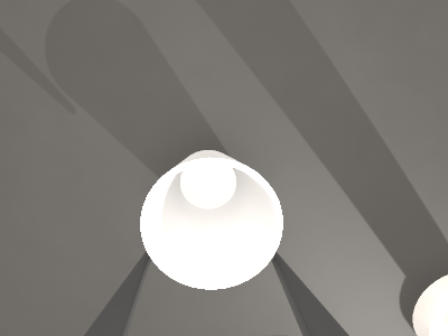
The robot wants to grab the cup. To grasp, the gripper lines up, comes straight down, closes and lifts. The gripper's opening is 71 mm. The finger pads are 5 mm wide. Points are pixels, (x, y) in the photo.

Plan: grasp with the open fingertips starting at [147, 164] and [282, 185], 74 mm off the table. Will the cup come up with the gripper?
No
